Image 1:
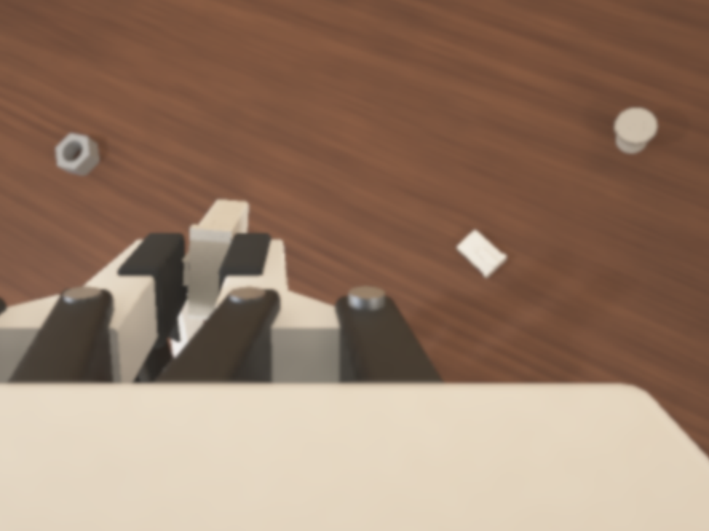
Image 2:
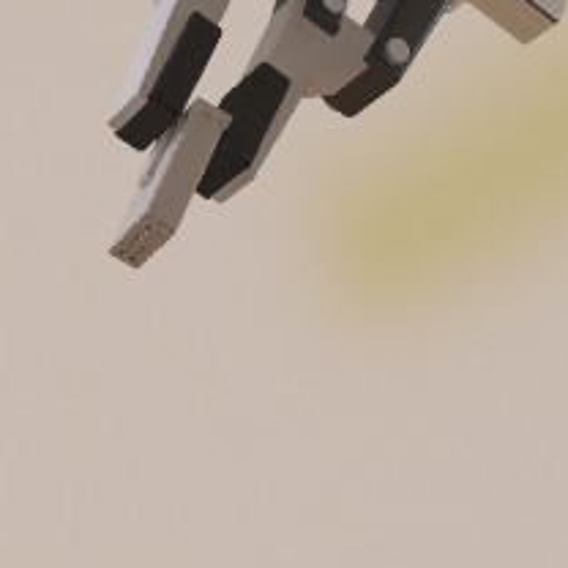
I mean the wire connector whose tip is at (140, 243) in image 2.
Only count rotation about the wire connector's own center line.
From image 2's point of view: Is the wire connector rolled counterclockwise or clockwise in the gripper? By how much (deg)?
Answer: Counterclockwise, 5°
